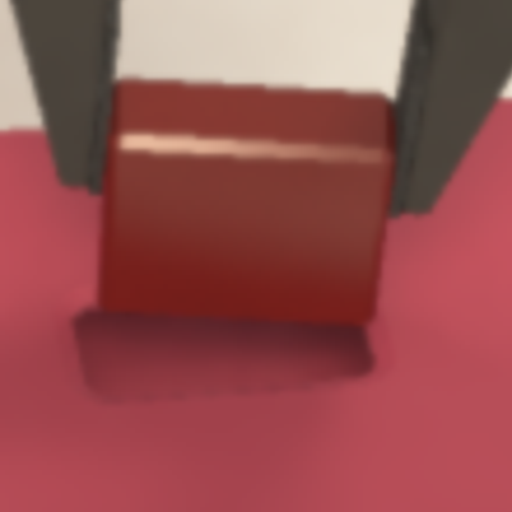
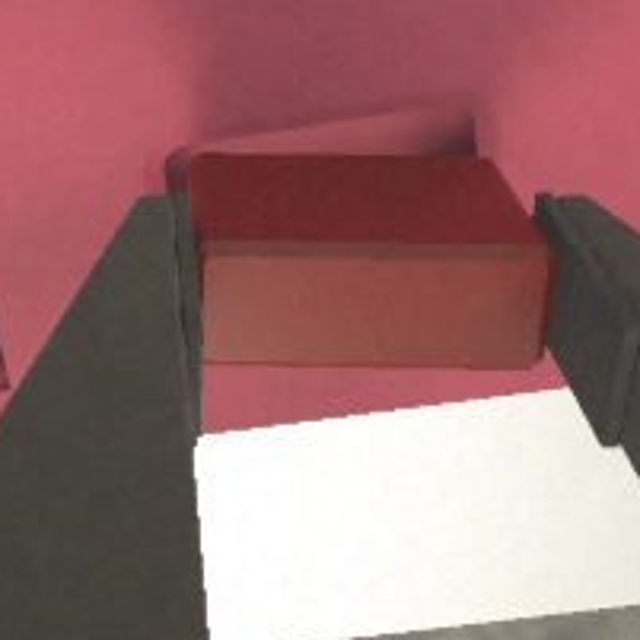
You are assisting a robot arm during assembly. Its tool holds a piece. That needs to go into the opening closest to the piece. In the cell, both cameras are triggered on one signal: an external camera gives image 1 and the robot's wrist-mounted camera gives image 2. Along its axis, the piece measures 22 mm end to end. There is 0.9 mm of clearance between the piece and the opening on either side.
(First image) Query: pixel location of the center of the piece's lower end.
[235, 289]

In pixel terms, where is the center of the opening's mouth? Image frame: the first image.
[224, 335]

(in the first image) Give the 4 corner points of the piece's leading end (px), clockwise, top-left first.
[107, 253], [363, 267], [365, 326], [105, 311]

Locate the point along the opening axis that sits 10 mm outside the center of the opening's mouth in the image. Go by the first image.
[232, 262]

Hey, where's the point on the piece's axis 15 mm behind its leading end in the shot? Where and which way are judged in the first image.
[247, 169]

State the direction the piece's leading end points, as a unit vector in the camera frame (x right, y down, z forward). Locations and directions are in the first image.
[-0.07, 0.79, 0.61]

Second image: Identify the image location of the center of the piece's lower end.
[337, 206]

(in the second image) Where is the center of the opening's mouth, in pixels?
[323, 189]

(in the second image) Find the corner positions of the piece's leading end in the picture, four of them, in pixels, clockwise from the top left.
[197, 159], [485, 162], [474, 252], [195, 248]

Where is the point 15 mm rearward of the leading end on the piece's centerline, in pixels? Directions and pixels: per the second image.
[359, 274]

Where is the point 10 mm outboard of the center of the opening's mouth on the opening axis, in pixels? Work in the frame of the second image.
[335, 238]

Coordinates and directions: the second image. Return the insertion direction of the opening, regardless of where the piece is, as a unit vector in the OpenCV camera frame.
[0.03, -0.47, 0.88]

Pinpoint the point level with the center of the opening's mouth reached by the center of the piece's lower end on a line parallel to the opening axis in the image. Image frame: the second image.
[330, 180]

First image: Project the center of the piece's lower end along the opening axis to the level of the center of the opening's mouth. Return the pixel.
[230, 328]

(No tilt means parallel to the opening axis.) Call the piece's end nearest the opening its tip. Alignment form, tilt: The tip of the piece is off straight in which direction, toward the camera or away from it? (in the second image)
The tip is off straight by 5° away from the camera.

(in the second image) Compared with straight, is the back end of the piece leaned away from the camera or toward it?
Toward the camera

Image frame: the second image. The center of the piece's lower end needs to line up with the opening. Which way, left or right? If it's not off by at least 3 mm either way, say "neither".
neither

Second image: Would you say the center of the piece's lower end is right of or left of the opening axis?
right

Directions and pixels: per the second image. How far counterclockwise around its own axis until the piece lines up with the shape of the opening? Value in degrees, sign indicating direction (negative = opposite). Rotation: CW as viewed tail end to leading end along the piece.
10

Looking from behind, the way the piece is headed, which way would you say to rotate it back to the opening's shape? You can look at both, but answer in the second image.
Counterclockwise.

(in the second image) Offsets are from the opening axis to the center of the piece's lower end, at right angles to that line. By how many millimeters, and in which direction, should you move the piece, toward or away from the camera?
0.7 mm away from the camera

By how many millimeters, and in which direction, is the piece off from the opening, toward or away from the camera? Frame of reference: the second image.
0.7 mm toward the camera

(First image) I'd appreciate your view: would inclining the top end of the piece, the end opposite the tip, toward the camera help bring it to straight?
Yes

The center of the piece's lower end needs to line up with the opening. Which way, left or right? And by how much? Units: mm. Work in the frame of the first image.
0.6 mm left

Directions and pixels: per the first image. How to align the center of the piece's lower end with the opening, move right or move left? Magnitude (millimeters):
0.6 mm left
